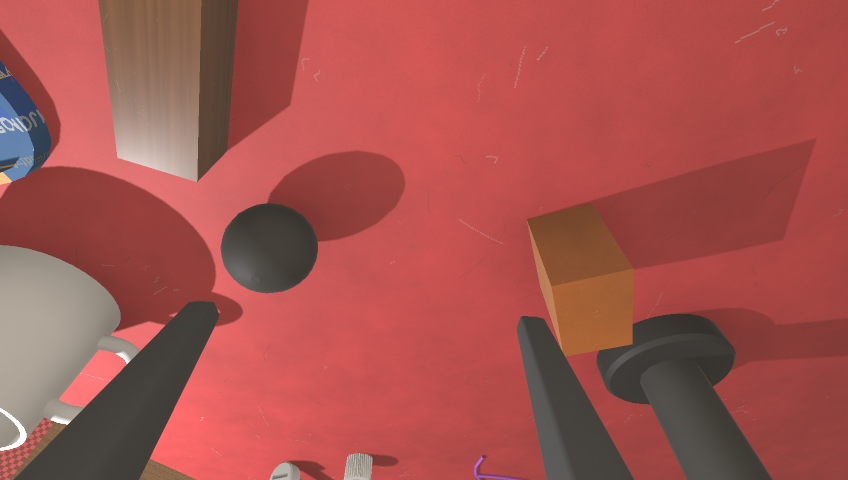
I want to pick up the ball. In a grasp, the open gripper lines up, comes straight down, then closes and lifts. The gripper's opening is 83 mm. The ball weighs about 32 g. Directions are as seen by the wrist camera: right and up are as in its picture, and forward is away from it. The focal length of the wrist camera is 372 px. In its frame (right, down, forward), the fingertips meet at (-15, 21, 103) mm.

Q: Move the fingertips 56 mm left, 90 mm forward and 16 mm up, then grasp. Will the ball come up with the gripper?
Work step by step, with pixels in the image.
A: Open fingertips: (204, 246) and (366, 254)
Their height above the table: 27 mm
Way in: clear.
The fingers overlap it by 20 mm from their tips.
Width at the pads: 45 mm
Once gripped, the pads press on it about 10° from head-on.
Weight: about 32 g
Center of mass: (271, 248), 2 mm horizontally from the middle of where it's gripped
The pads can hold that.
Answer: Yes

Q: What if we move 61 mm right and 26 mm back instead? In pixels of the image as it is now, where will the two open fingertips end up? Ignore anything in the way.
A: (445, 333) and (840, 351)

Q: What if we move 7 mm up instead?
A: (217, 282) and (518, 296)
